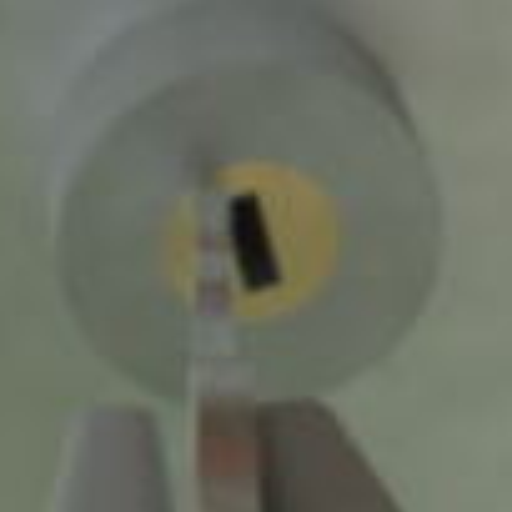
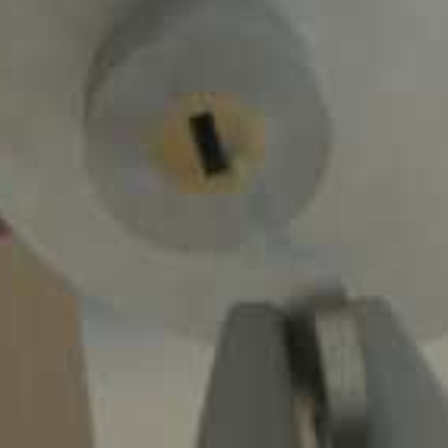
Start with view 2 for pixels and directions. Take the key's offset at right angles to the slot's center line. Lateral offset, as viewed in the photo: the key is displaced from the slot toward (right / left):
Right
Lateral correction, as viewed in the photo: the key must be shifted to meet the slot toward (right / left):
Left
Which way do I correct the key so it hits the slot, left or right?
left
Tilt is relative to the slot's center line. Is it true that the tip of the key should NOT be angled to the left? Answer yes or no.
yes
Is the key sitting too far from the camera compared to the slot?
Yes
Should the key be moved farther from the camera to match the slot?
No
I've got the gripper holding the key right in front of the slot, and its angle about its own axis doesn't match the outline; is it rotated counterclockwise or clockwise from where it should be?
It's rotated 16° clockwise from where it should be.
